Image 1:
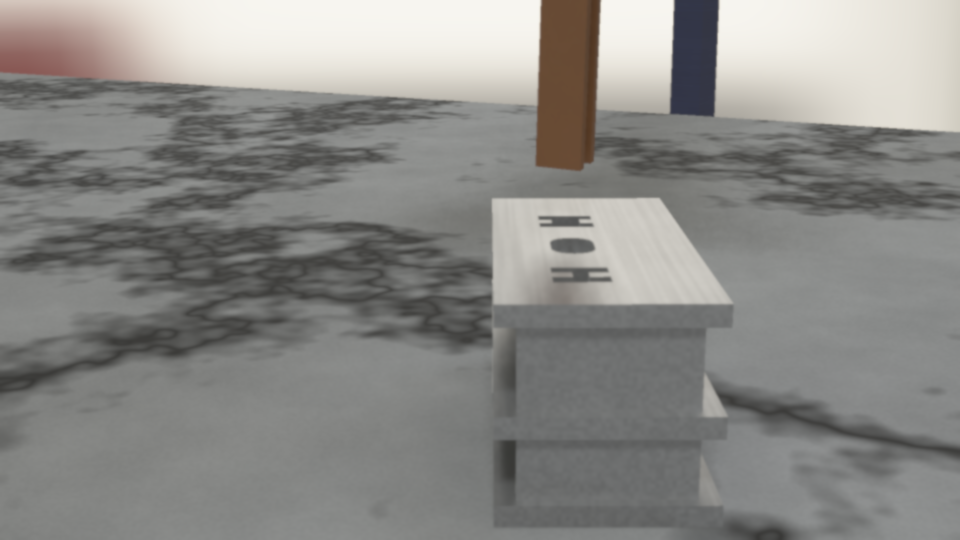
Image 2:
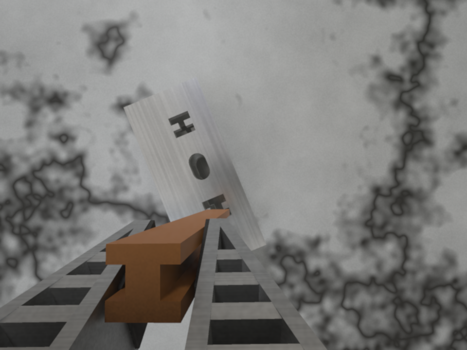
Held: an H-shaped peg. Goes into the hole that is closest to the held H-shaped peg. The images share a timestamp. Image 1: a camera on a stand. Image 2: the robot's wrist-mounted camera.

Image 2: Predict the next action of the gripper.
Tilt the H-shaped peg's back end 3 degrees right and 3 degrees down in the image, pivoting on its tip. Roll it 21 degrees counterclockwise, as seen from its back end. Shift the H-shaped peg 1 mm left and 4 mm up in the image. Then push it straight in.
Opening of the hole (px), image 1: [565, 221]
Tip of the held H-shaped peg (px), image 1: [564, 163]
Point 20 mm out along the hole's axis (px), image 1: [566, 118]
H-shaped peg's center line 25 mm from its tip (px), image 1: [569, 34]
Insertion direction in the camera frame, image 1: [0.00, 0.97, 0.25]
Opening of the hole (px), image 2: [216, 208]
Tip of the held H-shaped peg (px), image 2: [218, 220]
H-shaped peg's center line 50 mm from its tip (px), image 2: [190, 243]
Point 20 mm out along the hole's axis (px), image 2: [212, 214]
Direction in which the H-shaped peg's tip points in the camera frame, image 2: [0.06, 0.08, 1.00]
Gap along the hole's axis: 11 mm
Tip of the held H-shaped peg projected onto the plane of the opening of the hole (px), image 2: [220, 216]
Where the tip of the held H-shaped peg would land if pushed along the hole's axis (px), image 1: [564, 217]
